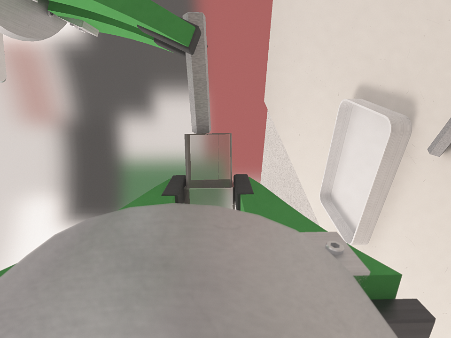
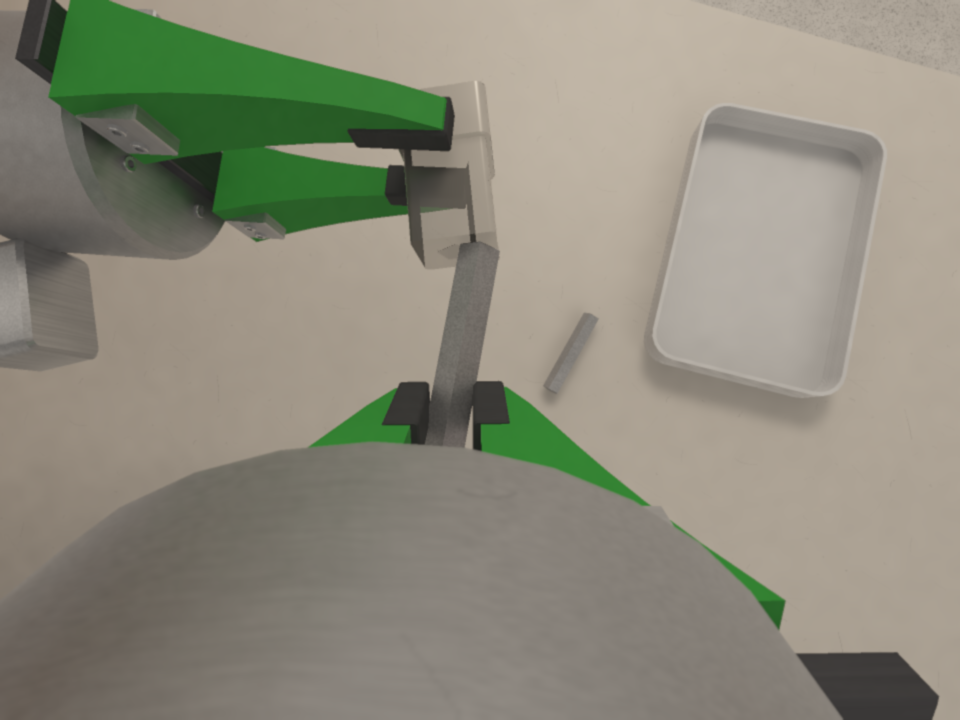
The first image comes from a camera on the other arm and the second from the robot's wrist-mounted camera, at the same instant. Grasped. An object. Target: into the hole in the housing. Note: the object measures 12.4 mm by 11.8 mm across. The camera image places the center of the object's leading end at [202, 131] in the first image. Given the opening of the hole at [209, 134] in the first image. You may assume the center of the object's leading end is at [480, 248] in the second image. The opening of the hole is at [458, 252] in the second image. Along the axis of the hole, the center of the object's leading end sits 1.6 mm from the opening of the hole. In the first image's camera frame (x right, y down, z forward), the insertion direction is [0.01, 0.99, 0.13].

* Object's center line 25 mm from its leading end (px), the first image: [199, 90]
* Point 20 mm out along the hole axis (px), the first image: [208, 100]
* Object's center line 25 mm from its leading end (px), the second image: [465, 326]
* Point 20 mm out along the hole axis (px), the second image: [463, 312]
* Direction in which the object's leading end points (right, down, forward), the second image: [0.17, -0.98, 0.13]
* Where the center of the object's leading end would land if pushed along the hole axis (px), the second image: [479, 243]
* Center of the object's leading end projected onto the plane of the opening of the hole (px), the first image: [202, 134]
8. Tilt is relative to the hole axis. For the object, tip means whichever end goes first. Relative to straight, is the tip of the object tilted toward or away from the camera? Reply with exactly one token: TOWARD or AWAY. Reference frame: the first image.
AWAY
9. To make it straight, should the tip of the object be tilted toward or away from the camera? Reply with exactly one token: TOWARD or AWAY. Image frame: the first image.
TOWARD
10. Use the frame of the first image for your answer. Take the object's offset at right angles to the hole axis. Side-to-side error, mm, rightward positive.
-4.4 mm
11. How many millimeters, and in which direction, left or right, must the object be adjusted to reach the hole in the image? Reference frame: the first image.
4.4 mm, right
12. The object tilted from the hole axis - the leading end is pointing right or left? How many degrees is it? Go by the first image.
Right, 2°
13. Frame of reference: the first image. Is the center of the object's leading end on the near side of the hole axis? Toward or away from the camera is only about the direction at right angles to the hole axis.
No
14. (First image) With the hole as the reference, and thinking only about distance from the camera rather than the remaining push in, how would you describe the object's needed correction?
Closer to the camera
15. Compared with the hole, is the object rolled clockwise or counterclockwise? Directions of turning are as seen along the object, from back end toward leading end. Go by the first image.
Clockwise
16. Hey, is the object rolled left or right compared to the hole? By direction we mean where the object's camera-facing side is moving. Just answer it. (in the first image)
Left
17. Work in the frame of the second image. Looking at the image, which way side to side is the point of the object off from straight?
Right
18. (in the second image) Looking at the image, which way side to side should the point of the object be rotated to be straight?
Left
